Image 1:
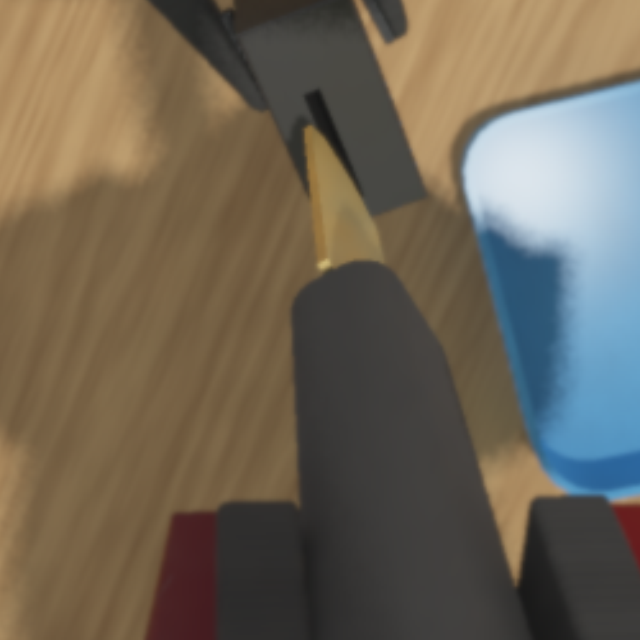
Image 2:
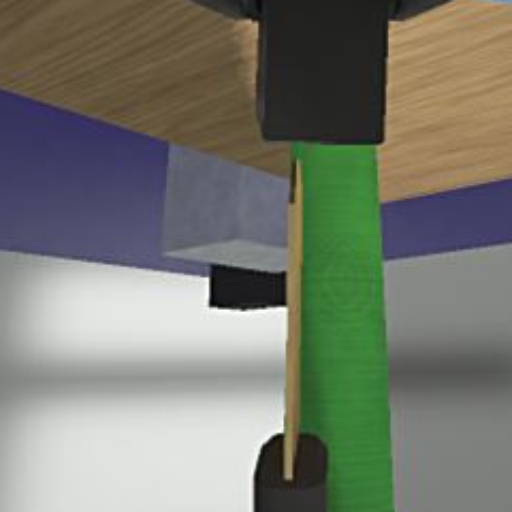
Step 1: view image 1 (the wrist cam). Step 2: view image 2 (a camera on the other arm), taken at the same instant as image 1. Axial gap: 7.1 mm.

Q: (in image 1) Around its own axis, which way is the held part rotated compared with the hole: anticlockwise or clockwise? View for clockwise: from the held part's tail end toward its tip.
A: Anticlockwise
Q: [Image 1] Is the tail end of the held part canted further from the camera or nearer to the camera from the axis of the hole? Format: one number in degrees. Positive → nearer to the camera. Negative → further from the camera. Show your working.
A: Tip at (337, 162)
50 mm back along its center line: (362, 299)
If it were straight, that would be at (377, 341)
The difference has a component of 42.2 px nearer to the camera
At about 6.15 px/mm, that's 42.2 / 6.15 = 6.9 mm
Its tail end leans asin(6.9 / 50) = 8° that way, so its tip points further from the camera
=> 8
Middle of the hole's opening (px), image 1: (334, 146)
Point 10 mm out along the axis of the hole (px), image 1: (340, 173)
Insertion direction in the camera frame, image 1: [-0.04, -0.42, 0.90]
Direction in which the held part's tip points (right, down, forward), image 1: [0.01, -0.30, 0.95]
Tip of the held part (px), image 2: (296, 159)
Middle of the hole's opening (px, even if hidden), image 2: (297, 126)
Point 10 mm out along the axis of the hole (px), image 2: (295, 172)
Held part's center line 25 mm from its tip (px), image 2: (294, 281)
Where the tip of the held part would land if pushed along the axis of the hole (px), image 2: (297, 126)
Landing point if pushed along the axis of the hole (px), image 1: (333, 144)
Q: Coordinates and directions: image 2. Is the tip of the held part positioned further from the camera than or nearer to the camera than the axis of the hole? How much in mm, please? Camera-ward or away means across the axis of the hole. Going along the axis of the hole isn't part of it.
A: Nearer, 0.5 mm
